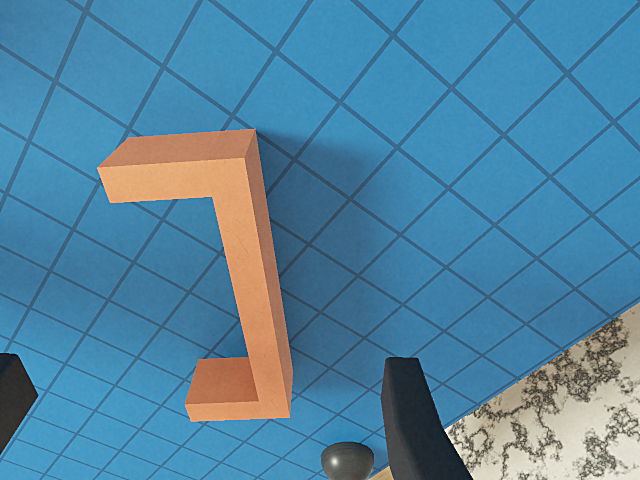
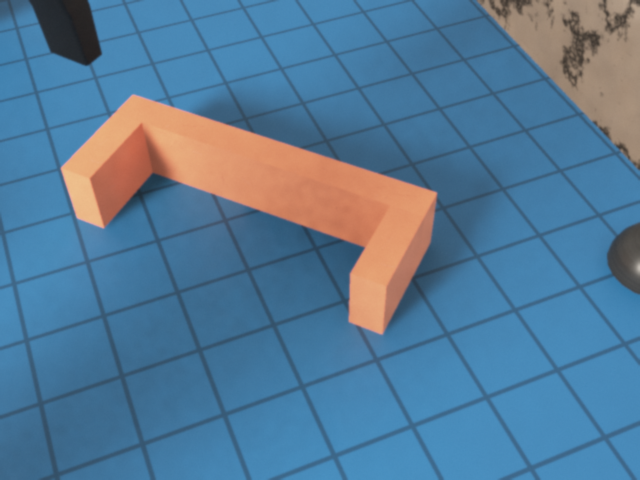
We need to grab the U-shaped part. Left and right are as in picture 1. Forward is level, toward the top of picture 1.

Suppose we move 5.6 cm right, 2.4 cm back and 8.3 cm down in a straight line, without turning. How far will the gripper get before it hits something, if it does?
About 8.9 cm
